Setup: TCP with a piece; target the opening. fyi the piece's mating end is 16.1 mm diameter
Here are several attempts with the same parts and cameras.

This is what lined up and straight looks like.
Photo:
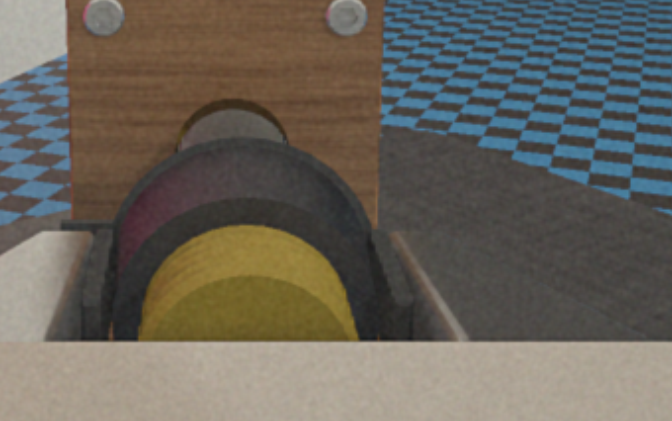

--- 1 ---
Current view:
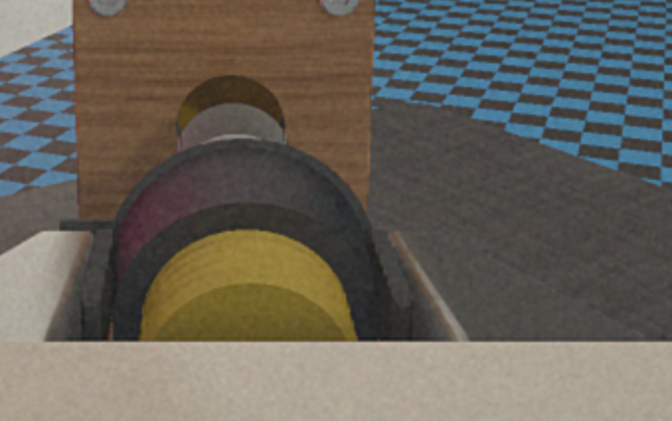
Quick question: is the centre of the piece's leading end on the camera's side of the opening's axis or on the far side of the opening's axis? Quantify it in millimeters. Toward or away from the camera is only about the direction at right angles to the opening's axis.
0.0 mm

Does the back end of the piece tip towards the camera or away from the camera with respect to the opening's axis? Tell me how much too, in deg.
0°
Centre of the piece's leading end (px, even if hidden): (232, 150)

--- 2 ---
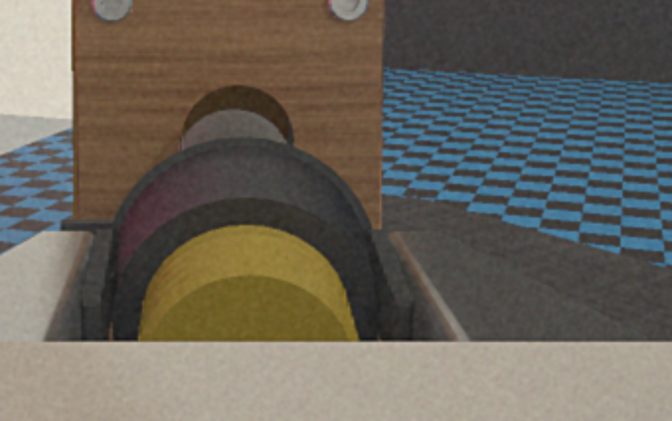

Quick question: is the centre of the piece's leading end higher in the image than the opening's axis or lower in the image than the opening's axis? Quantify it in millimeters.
Lower, 1.6 mm

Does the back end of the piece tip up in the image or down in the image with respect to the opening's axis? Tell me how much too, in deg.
Down, 6°
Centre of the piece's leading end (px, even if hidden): (232, 157)

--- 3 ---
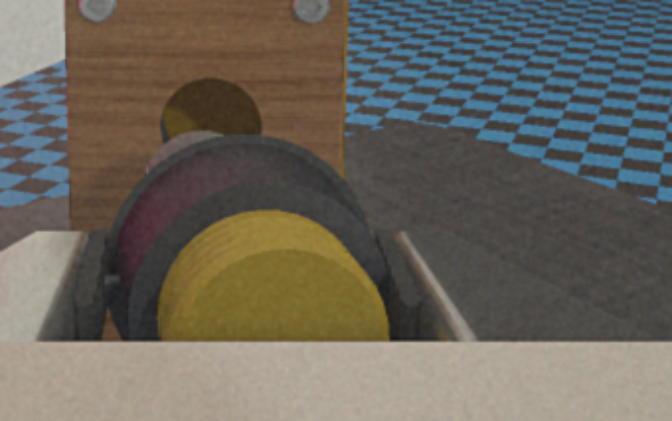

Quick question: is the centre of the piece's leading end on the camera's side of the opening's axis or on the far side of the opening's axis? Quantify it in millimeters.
Far side, 1.1 mm

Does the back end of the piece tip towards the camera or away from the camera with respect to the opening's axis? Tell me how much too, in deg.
Towards, 6°
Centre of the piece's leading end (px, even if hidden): (197, 181)

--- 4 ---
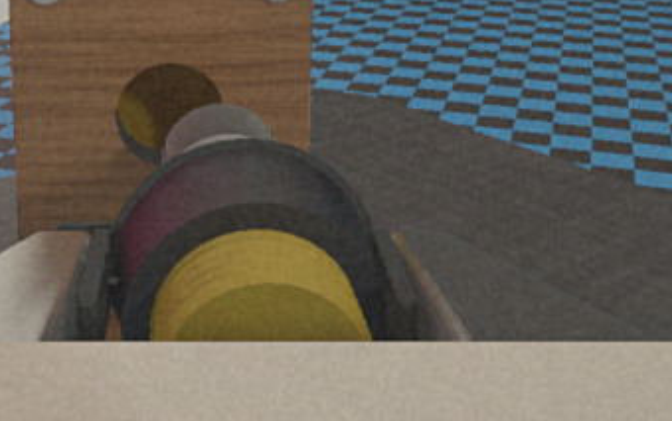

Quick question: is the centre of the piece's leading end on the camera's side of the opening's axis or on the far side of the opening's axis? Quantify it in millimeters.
Far side, 2.7 mm

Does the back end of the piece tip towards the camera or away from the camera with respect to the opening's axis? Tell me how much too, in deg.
0°
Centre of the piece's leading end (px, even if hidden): (218, 151)
